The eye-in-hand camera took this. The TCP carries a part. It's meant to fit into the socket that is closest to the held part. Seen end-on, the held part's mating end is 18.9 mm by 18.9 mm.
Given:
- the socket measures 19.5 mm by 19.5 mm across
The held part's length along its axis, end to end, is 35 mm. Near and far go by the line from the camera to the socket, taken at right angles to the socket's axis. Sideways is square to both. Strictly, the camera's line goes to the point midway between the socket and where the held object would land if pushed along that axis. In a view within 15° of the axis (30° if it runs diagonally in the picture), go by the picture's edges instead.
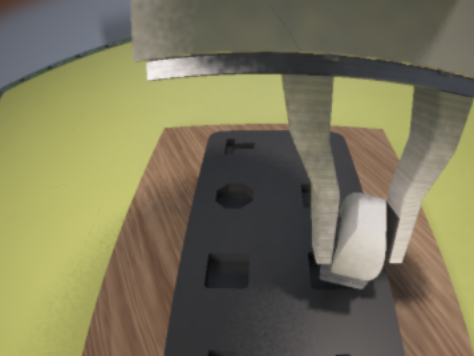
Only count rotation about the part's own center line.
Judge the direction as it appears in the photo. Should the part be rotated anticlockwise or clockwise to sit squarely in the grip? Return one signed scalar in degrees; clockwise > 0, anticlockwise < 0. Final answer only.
-14
